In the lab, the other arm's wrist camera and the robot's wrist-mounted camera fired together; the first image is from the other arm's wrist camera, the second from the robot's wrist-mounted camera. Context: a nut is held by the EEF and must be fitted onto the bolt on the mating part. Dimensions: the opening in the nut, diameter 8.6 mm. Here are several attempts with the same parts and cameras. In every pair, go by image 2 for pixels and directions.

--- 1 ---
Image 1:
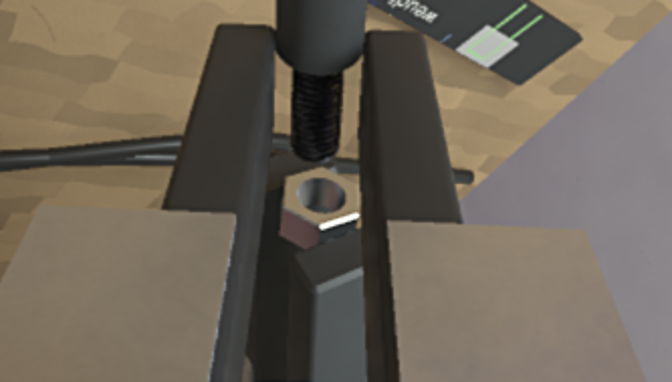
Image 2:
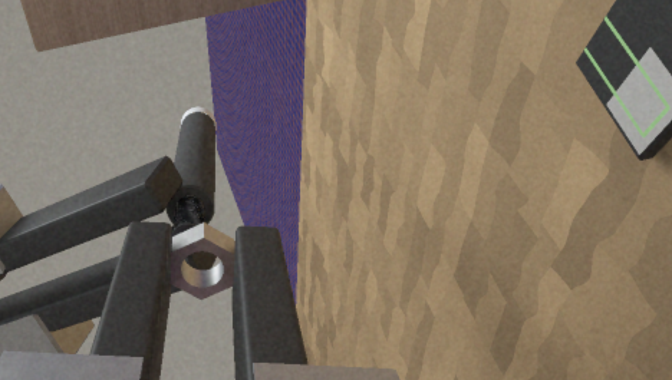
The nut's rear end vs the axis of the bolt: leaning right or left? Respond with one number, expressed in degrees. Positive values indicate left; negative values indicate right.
0
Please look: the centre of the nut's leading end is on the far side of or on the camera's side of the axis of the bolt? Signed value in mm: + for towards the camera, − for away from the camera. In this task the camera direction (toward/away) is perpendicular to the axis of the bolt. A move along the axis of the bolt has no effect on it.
+4.1
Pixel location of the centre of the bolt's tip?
(187, 238)
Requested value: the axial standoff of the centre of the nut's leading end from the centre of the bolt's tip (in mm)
16.8

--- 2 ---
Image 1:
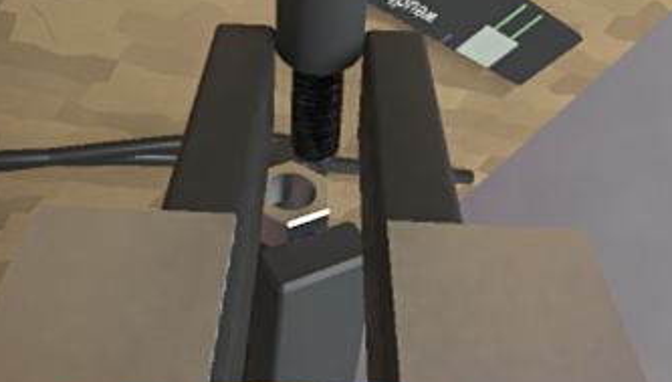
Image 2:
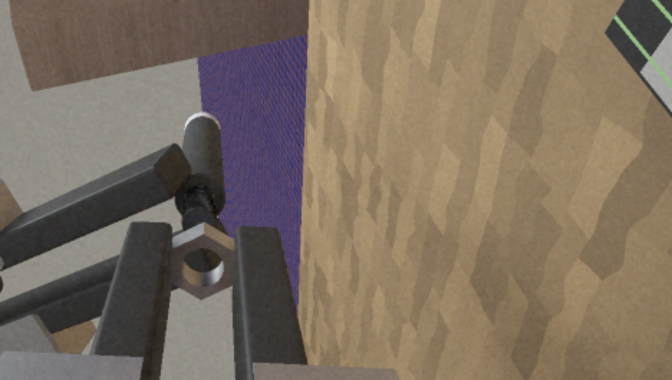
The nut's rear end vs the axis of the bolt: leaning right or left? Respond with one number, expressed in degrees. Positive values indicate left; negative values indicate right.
+1
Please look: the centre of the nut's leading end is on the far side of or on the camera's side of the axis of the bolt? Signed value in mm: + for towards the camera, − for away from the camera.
-3.6
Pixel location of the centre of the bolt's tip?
(198, 223)
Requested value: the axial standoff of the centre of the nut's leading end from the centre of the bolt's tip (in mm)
9.5

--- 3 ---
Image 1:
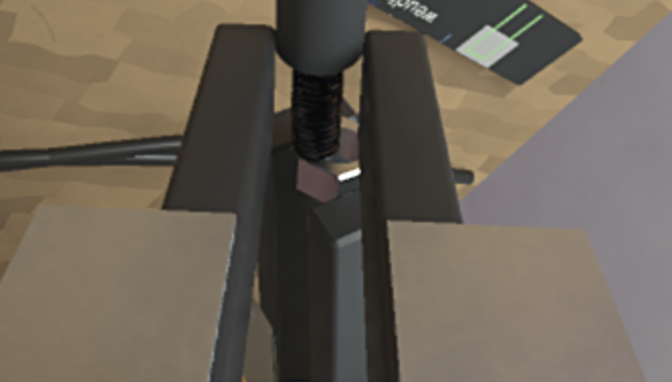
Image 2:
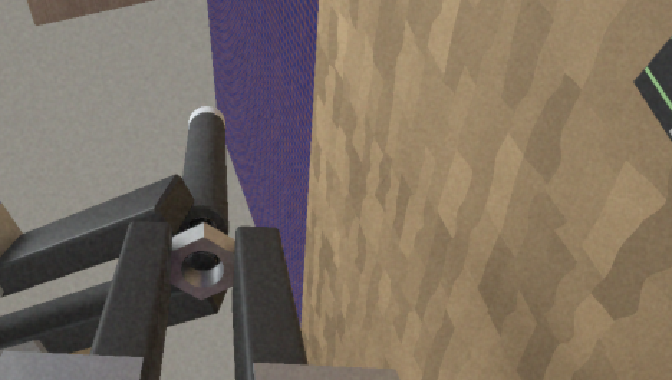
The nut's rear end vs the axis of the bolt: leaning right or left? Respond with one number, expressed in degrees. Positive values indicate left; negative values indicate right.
0
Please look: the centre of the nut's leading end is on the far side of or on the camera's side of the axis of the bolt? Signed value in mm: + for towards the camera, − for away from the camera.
+4.9
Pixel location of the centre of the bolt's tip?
(200, 268)
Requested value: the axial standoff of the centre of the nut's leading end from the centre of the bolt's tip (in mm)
2.1

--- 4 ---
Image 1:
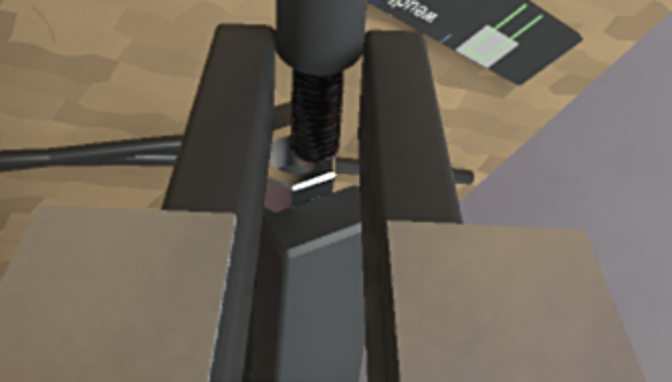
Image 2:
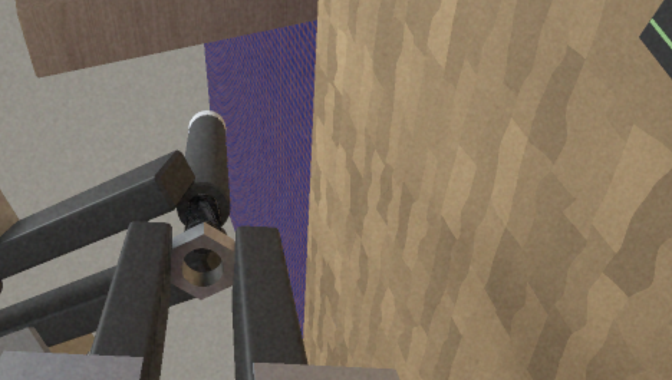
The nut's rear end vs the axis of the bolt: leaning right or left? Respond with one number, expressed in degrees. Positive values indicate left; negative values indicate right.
0
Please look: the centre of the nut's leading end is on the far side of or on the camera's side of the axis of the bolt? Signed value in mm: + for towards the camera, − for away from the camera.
-3.4
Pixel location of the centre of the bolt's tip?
(202, 237)
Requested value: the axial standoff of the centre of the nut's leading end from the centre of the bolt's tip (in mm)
0.4

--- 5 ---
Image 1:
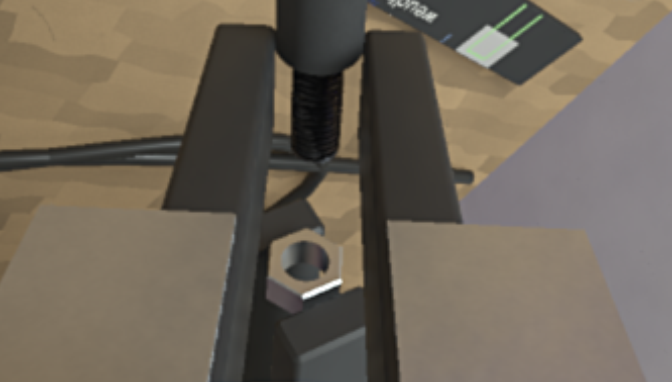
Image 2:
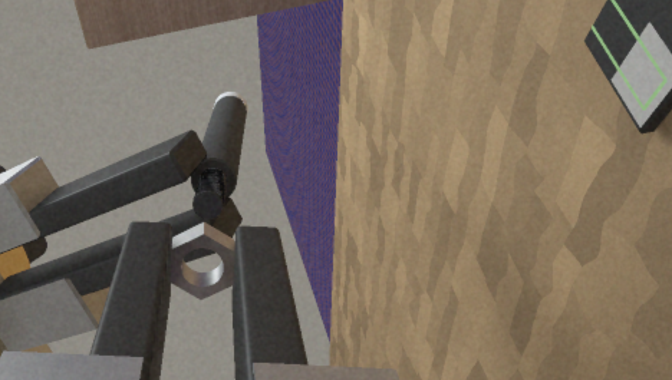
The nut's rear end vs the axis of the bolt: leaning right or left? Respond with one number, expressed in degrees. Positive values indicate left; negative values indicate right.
-4
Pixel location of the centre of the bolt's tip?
(207, 205)
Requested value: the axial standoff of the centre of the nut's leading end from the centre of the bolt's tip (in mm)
29.4

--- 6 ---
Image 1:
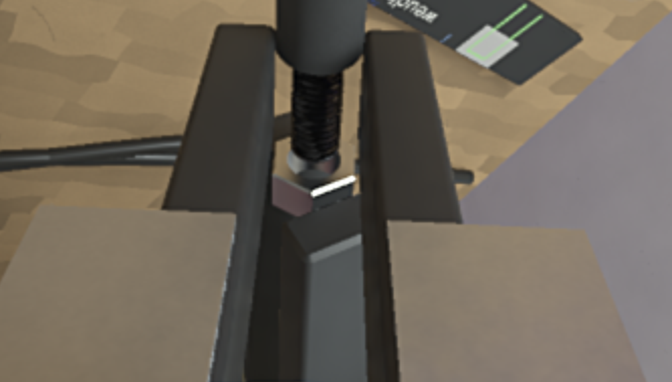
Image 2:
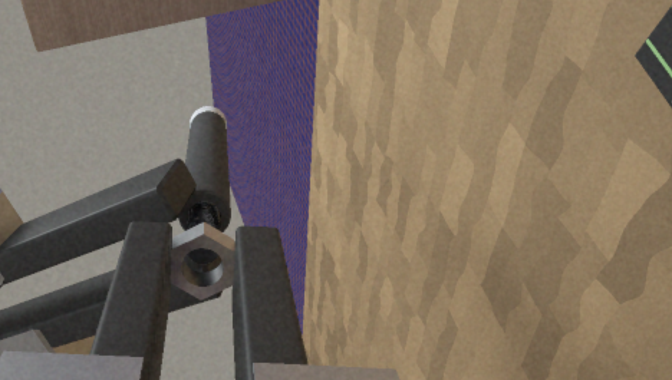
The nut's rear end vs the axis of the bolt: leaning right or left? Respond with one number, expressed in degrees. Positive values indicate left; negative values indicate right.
0
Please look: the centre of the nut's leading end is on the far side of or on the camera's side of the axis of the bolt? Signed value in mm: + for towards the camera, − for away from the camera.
0.0
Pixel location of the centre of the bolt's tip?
(203, 248)
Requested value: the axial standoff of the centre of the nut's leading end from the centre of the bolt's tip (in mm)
2.8
